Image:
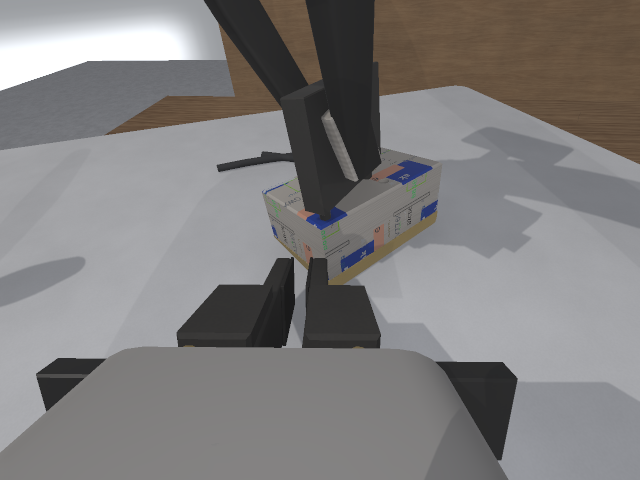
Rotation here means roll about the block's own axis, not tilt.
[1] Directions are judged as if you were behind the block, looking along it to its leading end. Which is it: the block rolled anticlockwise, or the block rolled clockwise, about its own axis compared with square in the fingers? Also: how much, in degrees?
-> 20° anticlockwise

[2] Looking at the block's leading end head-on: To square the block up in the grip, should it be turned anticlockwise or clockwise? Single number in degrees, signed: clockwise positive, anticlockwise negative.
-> -20

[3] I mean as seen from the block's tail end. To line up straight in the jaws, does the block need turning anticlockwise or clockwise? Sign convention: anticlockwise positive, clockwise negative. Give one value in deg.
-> -20
